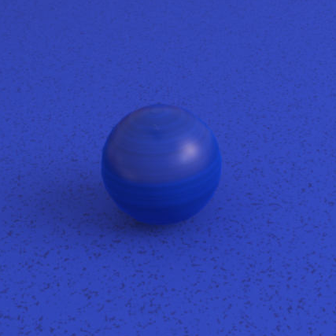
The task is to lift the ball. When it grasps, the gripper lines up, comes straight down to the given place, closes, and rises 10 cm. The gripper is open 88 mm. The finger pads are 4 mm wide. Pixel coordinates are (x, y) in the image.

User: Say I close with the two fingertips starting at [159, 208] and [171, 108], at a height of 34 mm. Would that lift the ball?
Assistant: Yes.
